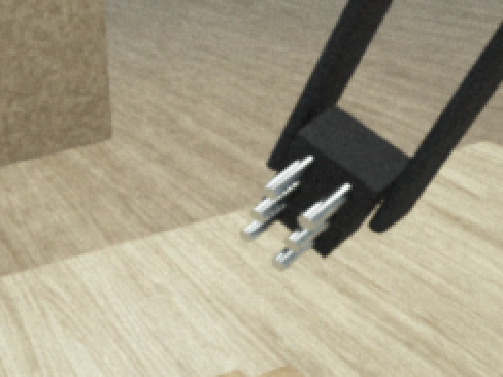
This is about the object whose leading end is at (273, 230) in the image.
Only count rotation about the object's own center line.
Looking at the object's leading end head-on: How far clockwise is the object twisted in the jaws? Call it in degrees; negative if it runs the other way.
8
